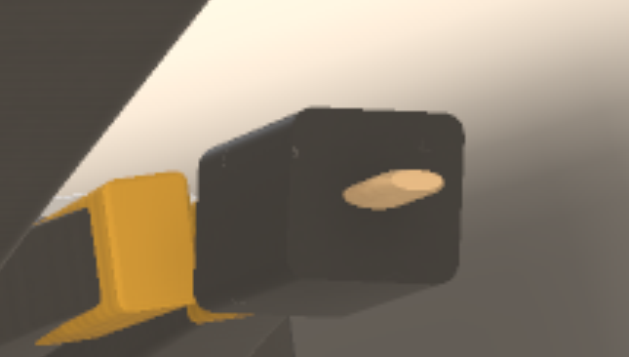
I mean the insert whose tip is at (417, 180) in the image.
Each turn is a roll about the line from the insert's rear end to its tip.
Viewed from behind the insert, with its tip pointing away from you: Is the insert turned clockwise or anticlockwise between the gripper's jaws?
anticlockwise
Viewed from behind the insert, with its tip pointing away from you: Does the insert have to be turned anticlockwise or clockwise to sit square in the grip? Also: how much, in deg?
clockwise, 10 degrees
